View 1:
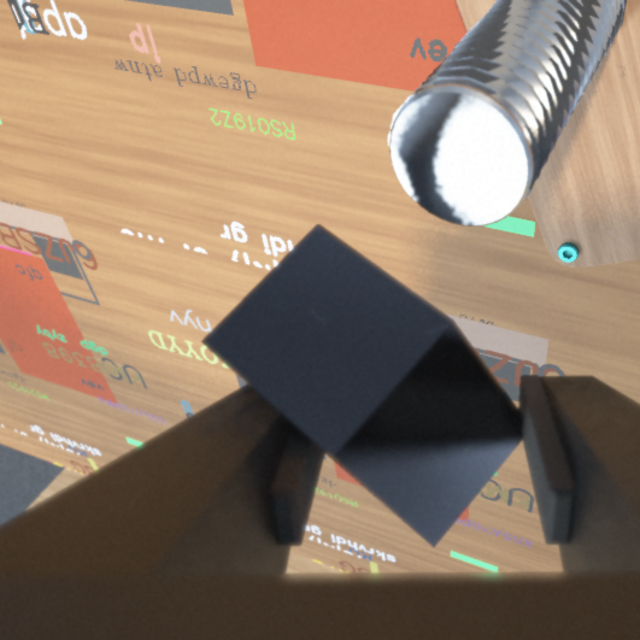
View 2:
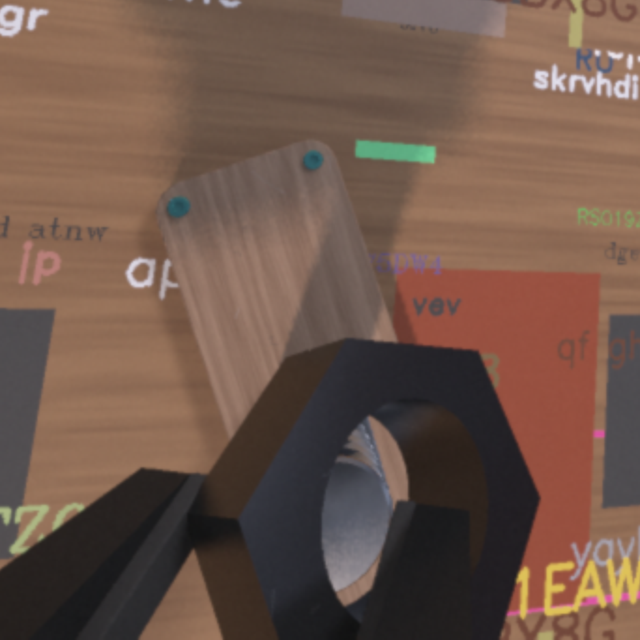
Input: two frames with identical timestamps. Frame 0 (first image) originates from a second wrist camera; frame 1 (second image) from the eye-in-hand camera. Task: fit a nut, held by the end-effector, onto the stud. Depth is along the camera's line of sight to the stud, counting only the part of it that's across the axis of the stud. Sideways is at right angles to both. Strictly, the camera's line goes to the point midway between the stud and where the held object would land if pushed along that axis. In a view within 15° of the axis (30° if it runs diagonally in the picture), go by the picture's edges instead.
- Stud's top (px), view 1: x=457, y=163
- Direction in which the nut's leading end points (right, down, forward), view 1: [0.65, -0.73, 0.21]
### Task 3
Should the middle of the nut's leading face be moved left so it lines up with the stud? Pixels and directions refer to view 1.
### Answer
Yes
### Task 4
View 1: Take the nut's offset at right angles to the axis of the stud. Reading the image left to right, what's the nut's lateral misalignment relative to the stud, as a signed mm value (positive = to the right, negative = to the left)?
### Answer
+6.7 mm
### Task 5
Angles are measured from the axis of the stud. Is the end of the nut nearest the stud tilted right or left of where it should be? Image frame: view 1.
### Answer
right
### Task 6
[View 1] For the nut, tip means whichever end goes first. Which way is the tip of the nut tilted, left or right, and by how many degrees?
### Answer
Right, 9.0 degrees
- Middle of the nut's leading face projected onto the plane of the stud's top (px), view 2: x=329, y=439
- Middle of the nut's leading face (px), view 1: x=410, y=334
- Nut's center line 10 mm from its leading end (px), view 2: x=378, y=505
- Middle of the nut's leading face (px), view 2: x=337, y=503
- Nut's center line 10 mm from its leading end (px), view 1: x=354, y=396
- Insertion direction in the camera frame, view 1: [0.37, -0.67, 0.65]
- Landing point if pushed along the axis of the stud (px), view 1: x=464, y=245
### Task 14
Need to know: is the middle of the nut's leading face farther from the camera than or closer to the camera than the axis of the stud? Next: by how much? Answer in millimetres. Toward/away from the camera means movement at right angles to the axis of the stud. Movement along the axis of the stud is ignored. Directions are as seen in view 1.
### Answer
10.4 mm farther
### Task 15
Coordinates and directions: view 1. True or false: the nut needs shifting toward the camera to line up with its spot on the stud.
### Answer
True
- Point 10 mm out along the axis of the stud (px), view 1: x=427, y=204
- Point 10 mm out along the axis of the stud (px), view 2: x=332, y=567
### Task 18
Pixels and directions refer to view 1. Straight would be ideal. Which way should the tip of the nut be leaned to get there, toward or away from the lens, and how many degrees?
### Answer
Away from the lens, 29.3°
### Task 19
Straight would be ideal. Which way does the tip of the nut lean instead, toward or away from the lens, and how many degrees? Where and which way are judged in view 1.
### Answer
Toward the lens, 29.3°
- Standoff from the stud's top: 19.2 mm
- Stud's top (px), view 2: x=328, y=527
